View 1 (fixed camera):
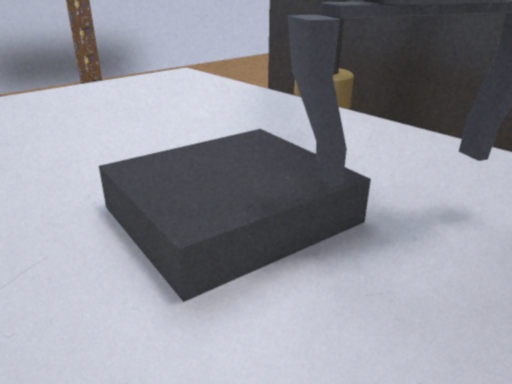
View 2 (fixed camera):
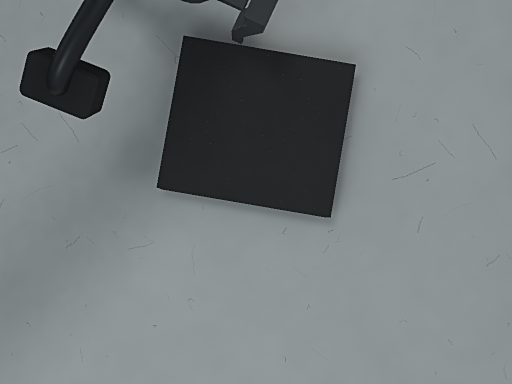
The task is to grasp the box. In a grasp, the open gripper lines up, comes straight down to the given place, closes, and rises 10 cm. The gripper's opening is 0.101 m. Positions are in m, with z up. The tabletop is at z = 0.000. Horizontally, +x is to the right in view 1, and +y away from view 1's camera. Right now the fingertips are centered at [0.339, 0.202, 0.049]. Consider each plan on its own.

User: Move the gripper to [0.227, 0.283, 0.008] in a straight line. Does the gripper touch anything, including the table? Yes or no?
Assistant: Yes

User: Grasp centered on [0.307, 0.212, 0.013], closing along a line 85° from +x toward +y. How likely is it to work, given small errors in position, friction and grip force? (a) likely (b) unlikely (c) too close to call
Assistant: b

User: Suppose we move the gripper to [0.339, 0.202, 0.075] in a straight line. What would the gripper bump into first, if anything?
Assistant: Nothing
